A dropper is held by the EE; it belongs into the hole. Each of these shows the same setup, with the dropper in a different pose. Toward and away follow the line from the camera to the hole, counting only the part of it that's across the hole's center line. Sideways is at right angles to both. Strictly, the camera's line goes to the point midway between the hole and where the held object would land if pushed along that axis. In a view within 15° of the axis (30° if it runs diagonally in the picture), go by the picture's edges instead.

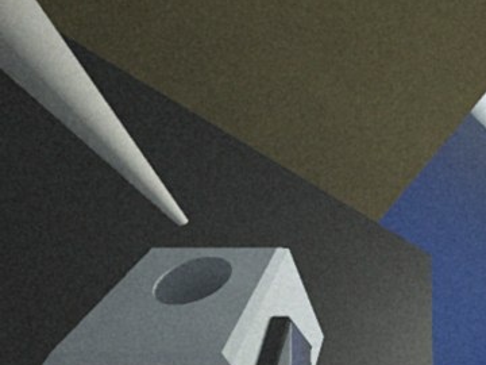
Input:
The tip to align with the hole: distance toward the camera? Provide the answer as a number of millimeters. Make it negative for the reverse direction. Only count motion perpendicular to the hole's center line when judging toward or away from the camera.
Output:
4
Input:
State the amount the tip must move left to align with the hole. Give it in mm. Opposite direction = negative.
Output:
5
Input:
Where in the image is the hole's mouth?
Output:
(193, 279)

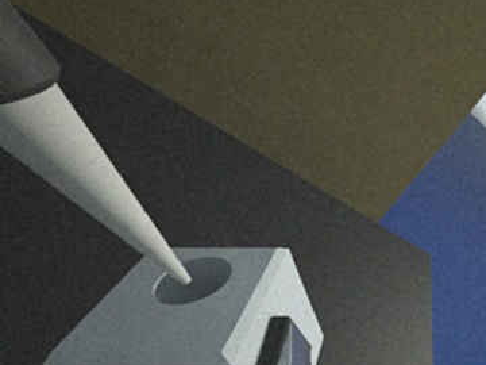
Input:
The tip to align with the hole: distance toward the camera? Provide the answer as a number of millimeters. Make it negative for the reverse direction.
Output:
-5
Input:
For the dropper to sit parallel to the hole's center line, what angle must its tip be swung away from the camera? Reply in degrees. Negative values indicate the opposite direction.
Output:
-5.0
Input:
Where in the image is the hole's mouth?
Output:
(193, 279)
